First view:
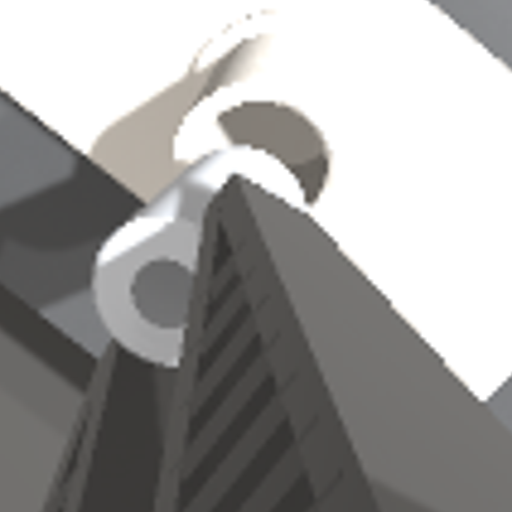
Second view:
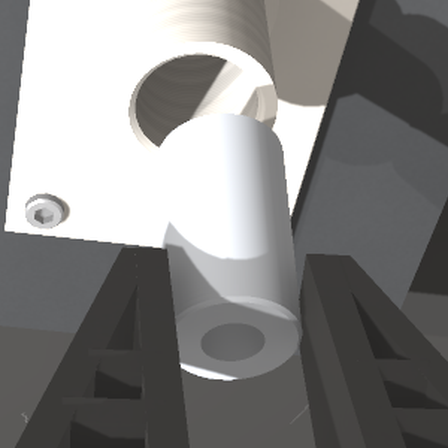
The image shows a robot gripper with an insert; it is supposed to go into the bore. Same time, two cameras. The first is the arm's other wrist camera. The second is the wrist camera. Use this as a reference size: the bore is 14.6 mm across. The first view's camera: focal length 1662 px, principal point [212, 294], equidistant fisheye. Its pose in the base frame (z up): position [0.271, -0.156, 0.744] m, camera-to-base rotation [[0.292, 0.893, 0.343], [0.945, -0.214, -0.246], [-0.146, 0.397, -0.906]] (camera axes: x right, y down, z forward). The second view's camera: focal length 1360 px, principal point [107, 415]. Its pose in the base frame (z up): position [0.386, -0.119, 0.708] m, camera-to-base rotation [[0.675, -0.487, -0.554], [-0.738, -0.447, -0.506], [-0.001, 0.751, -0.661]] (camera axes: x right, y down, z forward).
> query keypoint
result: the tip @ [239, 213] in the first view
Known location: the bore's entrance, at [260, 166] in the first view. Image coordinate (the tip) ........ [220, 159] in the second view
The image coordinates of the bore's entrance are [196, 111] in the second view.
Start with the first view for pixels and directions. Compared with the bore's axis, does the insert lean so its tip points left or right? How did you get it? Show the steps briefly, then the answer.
Tip at [239, 213]
20 mm back along its center line: [184, 273]
If it were straight, that would be at [210, 289]
The difference has a component of 29.9 px left
At about 10.78 px/mm, that's 29.9 / 10.78 = 2.8 mm
Its rear end leans asin(2.8 / 20) = 8° that way, so its tip points right
Answer: Right
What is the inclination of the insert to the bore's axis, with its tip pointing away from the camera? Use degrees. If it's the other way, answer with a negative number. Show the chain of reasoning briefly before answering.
Tip at [239, 213]
20 mm back along its center line: [184, 273]
If it were straight, that would be at [210, 289]
The difference has a component of 4.3 px towards the camera
At about 9.79 px/mm, that's 4.3 / 9.79 = 0.4 mm
Its rear end leans asin(0.4 / 20) = 1° that way, so its tip points away from the camera
Answer: 1
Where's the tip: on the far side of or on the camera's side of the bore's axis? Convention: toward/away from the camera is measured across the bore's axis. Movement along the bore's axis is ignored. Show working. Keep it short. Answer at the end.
The first view: tip at [239, 213], bore at [260, 166]
The second view: tip at [220, 159], bore at [196, 111]
Let g be the gap along the axis, d the offset away from the first view's camera, and s the offset to the right in the first view
s ≈ -0.4 mm
In the first view it looks 5.3 mm out along the axis: 0.35 g + 0.94 d = 5.3
In the second view it looks 5.6 mm out along the axis: 0.59 g - 0.08 d - 0.8 s = 5.6
Solving: g = 9.2 mm, d = 2.2 mm
Answer: Far side
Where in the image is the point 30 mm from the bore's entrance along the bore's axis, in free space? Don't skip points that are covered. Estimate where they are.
[221, 273]
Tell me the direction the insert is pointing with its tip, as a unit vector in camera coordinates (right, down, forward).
[0.27, -0.33, 0.91]
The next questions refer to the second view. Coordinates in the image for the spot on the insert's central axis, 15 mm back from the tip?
[227, 261]
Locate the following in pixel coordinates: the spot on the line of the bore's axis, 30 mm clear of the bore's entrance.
[209, 285]
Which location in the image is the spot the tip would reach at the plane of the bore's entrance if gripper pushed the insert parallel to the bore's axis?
[215, 110]
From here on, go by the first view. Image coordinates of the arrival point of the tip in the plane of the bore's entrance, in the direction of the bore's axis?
[250, 183]
